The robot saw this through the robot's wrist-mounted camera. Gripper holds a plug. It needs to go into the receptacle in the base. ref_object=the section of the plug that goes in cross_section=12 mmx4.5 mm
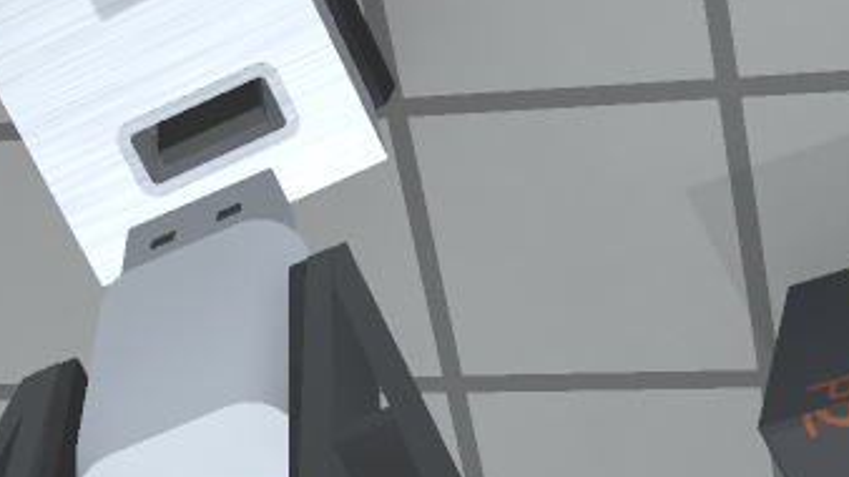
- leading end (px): [211, 222]
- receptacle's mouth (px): [208, 130]
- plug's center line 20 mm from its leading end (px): [202, 333]
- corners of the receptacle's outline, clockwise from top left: [127, 136], [263, 74], [288, 125], [154, 186]
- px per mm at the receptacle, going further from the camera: 11.2
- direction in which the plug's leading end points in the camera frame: [0.02, -0.38, 0.93]
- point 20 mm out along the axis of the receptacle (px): [216, 222]
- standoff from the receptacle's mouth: 24 mm
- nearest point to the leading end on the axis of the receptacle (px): [218, 240]
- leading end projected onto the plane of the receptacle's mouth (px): [202, 115]

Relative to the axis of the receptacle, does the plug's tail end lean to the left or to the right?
left

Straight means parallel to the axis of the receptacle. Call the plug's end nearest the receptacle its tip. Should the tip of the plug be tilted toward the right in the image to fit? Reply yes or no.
no

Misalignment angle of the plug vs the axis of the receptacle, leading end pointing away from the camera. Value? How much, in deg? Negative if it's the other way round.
1

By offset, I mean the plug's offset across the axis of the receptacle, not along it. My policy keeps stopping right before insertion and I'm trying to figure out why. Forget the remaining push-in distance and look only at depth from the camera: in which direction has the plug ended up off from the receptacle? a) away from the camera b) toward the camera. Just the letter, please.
b

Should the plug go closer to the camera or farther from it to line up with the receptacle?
Farther
